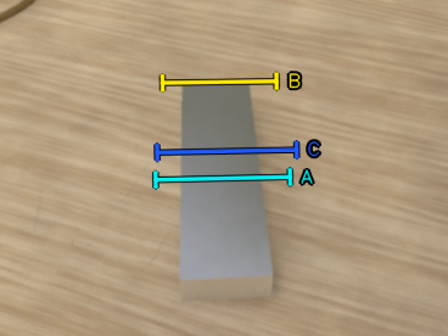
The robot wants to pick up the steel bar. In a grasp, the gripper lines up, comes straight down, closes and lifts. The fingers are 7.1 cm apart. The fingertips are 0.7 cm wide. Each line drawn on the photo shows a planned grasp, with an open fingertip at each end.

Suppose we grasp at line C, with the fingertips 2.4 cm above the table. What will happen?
The fingers miss it, and close on air.
